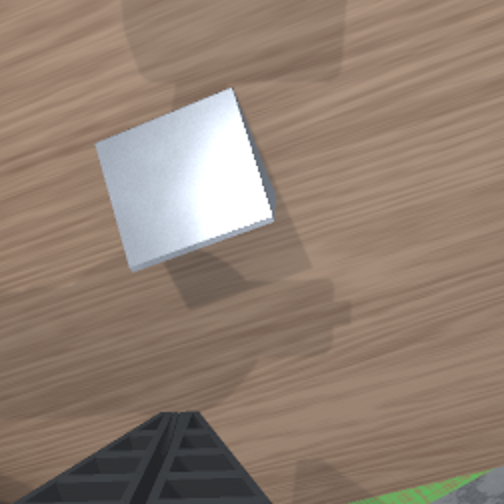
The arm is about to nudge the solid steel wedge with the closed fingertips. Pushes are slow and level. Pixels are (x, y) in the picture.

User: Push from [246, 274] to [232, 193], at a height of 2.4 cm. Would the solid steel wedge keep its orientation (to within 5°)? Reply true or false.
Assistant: false
